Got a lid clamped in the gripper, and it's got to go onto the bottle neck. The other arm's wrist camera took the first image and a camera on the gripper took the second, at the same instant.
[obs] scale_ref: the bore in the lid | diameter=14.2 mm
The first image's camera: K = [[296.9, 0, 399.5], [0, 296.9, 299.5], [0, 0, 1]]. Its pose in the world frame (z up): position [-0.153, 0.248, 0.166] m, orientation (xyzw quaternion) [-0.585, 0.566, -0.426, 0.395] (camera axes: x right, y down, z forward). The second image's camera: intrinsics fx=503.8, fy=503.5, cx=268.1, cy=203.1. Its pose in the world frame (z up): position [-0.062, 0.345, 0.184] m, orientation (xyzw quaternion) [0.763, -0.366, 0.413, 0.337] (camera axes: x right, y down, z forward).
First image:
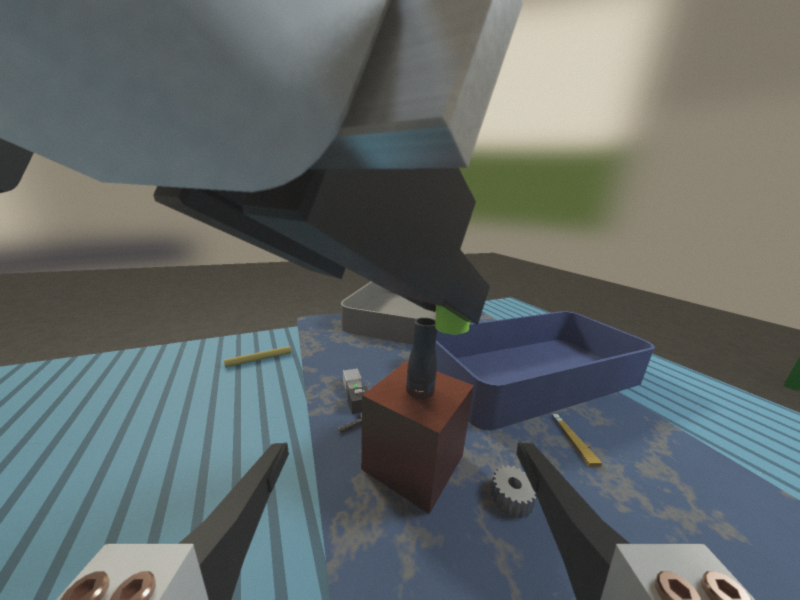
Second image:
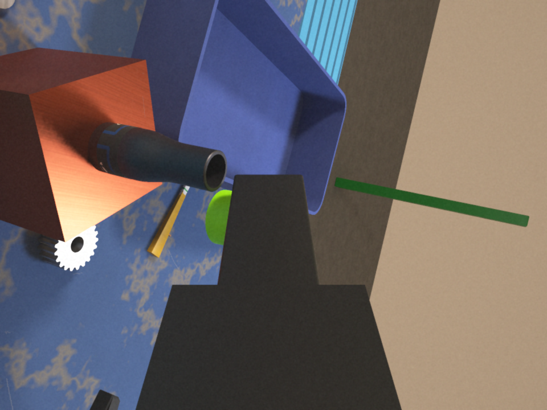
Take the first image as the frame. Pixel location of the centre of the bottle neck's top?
[426, 321]
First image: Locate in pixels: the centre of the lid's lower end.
[452, 328]
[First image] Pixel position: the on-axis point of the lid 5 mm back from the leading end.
[452, 319]
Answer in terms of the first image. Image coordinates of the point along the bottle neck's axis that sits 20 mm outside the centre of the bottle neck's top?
[429, 287]
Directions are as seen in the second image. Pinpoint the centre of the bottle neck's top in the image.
[216, 171]
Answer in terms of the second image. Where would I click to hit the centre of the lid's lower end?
[220, 216]
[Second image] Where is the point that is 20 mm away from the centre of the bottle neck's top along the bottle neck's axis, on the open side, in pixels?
[274, 184]
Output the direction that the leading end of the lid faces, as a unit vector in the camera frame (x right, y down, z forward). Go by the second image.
[-0.87, -0.14, 0.47]
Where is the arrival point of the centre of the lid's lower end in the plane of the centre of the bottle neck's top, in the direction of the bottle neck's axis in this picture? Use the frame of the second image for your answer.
[218, 216]
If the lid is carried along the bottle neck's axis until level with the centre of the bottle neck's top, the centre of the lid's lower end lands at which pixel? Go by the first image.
[451, 329]
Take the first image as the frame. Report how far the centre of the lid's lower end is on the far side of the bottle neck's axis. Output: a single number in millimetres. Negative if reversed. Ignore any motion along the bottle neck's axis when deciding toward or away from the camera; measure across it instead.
-7
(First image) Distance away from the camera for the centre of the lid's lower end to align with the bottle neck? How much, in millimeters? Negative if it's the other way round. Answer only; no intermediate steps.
7
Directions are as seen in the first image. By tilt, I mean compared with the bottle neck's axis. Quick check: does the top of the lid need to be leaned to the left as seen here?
No.
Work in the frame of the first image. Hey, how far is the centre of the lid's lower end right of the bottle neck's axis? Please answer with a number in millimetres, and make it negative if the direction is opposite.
14
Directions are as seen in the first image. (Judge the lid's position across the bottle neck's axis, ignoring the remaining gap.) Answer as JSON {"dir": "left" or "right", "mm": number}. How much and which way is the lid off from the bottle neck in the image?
{"dir": "right", "mm": 14}
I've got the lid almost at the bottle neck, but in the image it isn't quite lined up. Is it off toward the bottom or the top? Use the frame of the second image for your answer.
bottom
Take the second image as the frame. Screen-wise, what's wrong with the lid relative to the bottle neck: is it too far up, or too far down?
It's too far down on the screen.
